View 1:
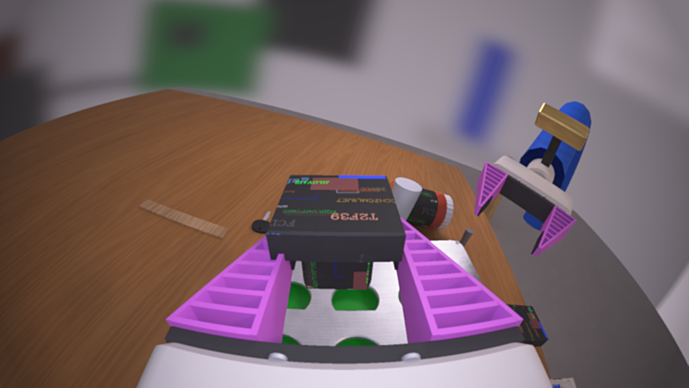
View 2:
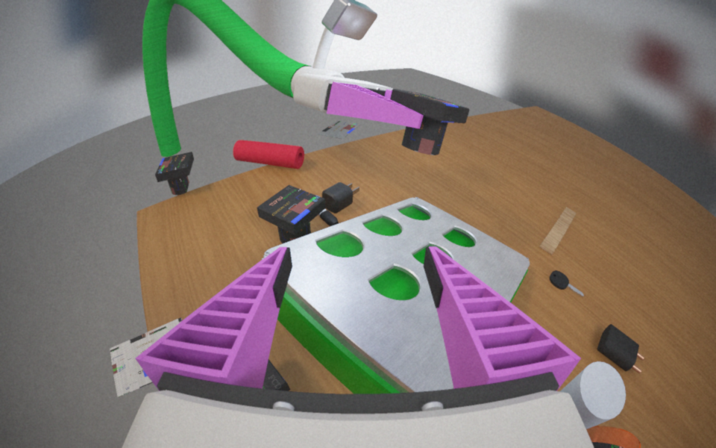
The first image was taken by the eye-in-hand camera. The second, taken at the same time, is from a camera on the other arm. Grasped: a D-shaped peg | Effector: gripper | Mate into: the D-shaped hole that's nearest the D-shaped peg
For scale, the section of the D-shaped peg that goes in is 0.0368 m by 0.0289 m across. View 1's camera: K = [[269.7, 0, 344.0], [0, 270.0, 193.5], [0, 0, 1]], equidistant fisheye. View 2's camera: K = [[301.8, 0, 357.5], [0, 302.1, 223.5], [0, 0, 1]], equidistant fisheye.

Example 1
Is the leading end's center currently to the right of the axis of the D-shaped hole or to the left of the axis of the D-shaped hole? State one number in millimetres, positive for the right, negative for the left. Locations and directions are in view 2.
+14.5
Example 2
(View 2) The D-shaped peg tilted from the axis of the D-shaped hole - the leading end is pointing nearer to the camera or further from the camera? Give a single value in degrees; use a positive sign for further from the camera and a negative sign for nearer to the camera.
0
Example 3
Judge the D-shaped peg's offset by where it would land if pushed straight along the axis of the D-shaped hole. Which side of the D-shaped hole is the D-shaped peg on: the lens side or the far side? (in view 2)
the far side
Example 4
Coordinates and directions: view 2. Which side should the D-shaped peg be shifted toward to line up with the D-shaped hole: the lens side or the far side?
the lens side
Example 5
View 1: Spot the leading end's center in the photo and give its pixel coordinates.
[337, 274]
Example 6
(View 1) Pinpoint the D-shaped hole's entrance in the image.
[357, 358]
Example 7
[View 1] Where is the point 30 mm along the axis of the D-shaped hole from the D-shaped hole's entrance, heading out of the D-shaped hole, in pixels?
[359, 338]
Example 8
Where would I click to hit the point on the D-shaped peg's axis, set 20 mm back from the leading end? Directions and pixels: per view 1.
[337, 246]
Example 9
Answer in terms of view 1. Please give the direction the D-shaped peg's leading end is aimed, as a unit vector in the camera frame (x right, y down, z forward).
[-0.01, 0.88, 0.47]
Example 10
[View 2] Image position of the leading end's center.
[419, 147]
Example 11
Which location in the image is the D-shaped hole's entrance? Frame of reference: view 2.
[382, 224]
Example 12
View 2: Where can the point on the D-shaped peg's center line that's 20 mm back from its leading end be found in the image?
[425, 126]
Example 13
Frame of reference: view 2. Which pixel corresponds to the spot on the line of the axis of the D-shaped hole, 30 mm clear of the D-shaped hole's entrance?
[390, 196]
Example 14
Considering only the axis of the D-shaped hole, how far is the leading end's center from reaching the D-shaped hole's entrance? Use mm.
81.4 mm
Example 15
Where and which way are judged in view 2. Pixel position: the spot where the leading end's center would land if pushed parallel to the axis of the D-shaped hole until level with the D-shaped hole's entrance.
[397, 224]
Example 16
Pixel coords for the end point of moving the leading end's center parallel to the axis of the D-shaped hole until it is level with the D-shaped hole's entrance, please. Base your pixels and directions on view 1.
[338, 348]
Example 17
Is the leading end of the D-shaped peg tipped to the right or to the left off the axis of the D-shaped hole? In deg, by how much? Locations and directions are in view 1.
0°
